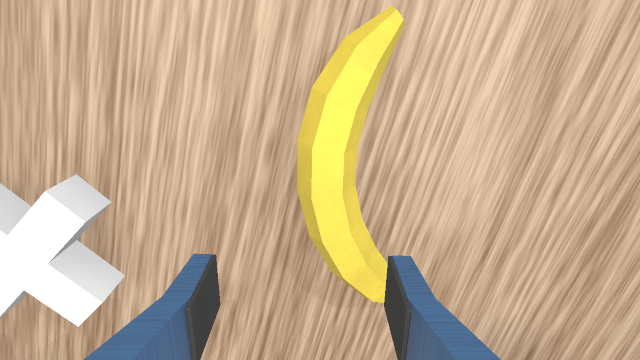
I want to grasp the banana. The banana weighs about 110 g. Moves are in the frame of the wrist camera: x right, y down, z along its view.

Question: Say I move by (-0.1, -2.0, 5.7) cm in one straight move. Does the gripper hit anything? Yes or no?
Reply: No
